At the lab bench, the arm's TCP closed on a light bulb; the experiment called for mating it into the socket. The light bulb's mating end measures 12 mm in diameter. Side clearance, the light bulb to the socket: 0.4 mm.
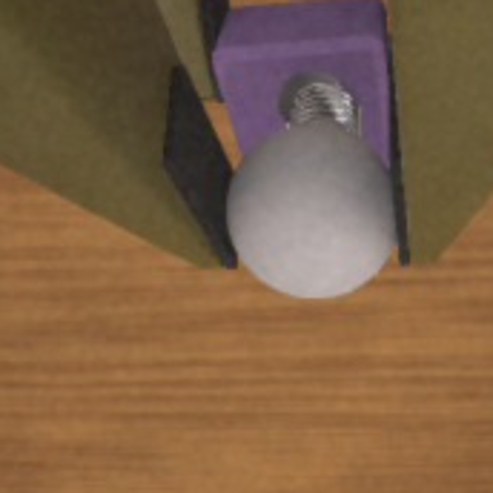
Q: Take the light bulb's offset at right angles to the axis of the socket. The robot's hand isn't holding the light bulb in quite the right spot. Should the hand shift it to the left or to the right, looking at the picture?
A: It should shift it to the left.
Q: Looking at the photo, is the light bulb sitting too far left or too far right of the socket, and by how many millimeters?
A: Too far right, 2.2 mm
